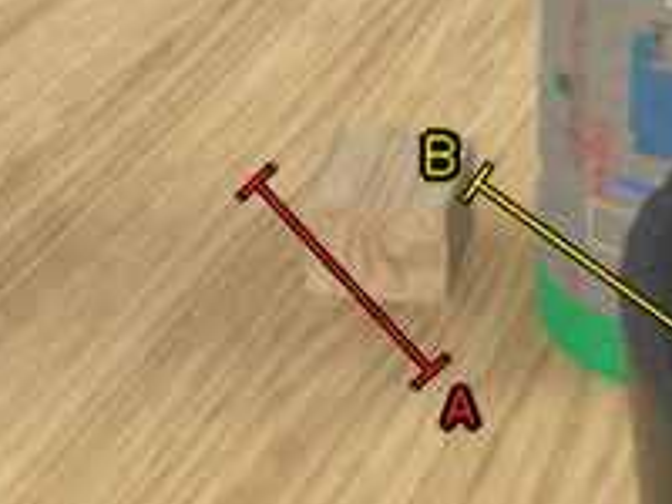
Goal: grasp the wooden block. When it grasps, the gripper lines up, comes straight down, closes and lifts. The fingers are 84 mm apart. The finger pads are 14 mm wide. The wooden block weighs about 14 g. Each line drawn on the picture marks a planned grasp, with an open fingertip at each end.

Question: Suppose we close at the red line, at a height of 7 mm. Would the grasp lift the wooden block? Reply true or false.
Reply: false
